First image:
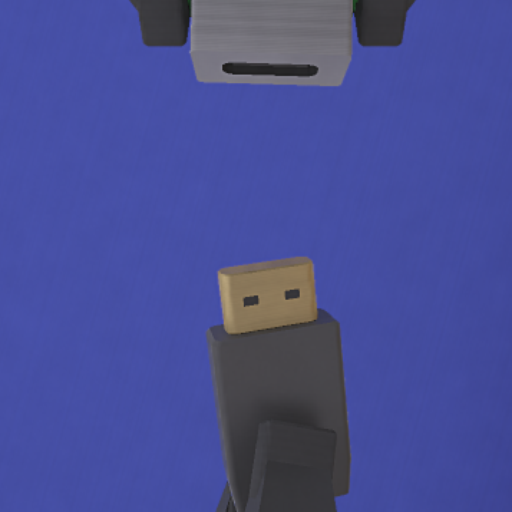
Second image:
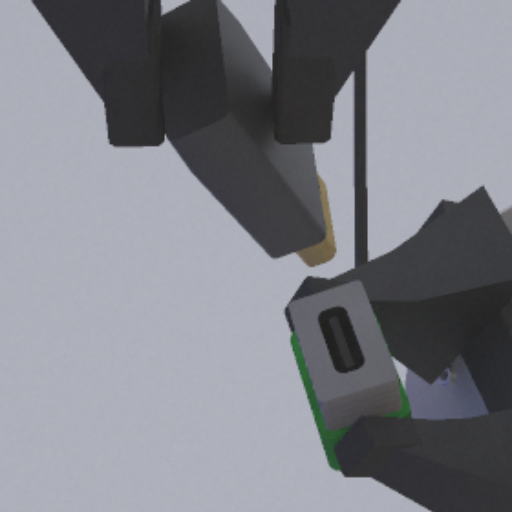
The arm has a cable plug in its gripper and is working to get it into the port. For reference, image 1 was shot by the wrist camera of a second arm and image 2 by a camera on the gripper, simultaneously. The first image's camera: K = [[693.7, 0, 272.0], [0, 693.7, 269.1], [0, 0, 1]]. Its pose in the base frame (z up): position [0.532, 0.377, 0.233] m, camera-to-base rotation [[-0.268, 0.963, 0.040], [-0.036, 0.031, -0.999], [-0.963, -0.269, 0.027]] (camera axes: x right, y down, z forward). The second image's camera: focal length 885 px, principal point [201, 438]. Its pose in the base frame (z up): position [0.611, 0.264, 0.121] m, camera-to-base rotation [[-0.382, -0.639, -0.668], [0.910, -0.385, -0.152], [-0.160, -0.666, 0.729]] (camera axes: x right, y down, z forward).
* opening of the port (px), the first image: [270, 69]
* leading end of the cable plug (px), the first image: [264, 265]
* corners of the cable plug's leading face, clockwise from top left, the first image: [215, 268], [306, 255], [315, 261], [220, 275]
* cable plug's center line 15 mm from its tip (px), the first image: [275, 358]
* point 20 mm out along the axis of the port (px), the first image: [267, 199]
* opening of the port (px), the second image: [340, 339]
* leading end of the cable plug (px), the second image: [315, 223]
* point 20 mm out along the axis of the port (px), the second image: [325, 266]
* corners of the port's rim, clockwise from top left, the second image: [315, 313], [344, 303], [367, 366], [337, 375]
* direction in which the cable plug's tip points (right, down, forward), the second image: [0.48, 0.27, 0.84]
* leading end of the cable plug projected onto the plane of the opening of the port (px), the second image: [340, 338]
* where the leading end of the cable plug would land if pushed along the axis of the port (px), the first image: [269, 69]
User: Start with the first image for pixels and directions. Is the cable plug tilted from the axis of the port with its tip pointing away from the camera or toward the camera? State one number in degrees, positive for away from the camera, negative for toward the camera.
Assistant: -16
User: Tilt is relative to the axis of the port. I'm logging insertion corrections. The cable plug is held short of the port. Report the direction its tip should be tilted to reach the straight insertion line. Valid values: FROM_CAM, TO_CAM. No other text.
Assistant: FROM_CAM
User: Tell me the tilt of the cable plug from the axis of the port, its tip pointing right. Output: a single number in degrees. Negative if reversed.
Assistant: -7
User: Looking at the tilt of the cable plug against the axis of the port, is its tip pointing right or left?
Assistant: left
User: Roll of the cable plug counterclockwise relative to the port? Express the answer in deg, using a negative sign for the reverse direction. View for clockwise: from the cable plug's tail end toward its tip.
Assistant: -10
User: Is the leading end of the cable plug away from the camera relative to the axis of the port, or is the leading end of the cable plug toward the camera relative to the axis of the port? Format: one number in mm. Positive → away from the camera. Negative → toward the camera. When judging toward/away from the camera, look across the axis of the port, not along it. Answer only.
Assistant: 0.0
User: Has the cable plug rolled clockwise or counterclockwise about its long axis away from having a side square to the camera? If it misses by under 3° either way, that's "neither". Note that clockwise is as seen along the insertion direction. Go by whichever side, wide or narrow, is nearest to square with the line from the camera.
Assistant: clockwise
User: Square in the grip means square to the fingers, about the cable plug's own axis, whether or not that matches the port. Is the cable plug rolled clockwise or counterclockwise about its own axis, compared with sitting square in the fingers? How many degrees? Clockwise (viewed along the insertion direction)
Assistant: 5° counterclockwise
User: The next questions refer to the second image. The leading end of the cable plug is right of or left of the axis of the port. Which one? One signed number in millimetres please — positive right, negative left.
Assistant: 0.0
